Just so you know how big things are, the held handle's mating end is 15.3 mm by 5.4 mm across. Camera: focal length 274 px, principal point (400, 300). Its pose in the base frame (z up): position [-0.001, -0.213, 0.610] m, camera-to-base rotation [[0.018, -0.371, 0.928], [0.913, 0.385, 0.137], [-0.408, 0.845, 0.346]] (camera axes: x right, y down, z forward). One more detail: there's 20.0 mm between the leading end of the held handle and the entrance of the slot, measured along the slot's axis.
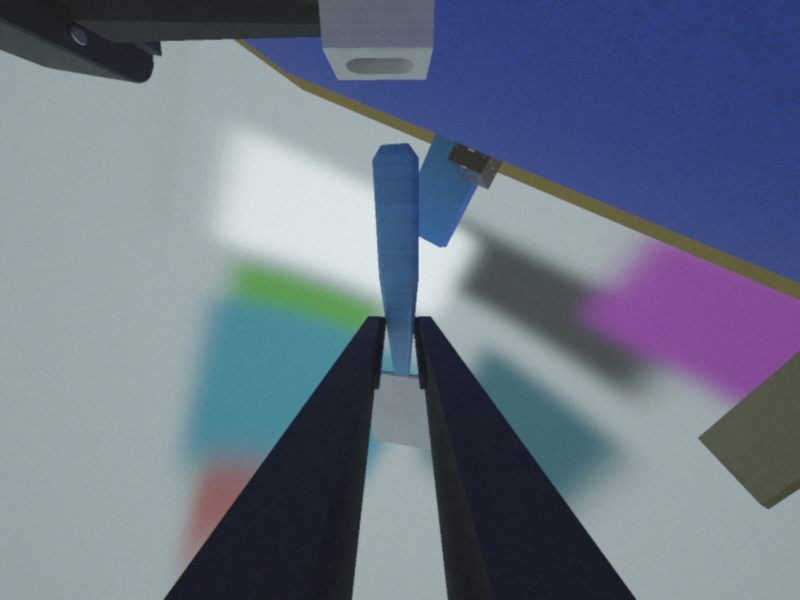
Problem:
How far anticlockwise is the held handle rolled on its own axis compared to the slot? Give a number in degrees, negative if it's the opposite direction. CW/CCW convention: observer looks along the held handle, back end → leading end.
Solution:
14
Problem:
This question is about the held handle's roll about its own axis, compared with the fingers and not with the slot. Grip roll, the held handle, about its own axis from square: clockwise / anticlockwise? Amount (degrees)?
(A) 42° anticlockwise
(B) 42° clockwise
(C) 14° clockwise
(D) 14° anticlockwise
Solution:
D
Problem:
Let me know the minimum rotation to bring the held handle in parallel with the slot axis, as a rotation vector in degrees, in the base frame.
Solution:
[1, -1, 1]
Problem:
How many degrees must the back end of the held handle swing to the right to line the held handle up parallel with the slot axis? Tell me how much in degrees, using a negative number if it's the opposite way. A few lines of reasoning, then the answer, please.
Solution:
Leading end at (394, 144)
50 mm back along its center line: (399, 294)
If it were straight, that would be at (396, 295)
The difference has a component of 3.1 px to the right
At about 2.65 px/mm, that's 3.1 / 2.65 = 1.2 mm
Its back end leans asin(1.2 / 50) = 1° that way, so its leading end points to the left
So: -1
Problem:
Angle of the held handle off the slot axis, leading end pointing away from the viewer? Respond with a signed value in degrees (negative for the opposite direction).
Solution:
-1
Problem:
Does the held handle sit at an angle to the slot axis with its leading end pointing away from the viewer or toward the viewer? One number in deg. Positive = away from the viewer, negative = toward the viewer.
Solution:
-1
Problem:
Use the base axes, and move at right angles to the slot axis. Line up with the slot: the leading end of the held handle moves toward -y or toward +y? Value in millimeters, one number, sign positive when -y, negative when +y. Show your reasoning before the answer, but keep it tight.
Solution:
Move to the right ≈ -3.9 mm, along [0.05, 0.91, -0.41]
Move away from the viewer ≈ 0.1 mm, along [1.00, -0.03, 0.06]
y: -3.9 × 0.91 + 0.1 × -0.03 = -3.6 mm
So: 3.6
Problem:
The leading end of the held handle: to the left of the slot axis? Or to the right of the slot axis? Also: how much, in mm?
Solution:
Right, 3.9 mm
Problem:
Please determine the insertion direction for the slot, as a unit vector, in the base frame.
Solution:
[0.04, -0.41, -0.91]
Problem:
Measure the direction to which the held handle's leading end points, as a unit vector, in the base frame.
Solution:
[0.02, -0.43, -0.90]
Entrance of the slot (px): (380, 66)
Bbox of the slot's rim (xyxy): [345, 57, 414, 74]
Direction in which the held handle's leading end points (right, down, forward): [-0.03, -0.93, -0.36]
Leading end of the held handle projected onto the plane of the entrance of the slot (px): (393, 66)
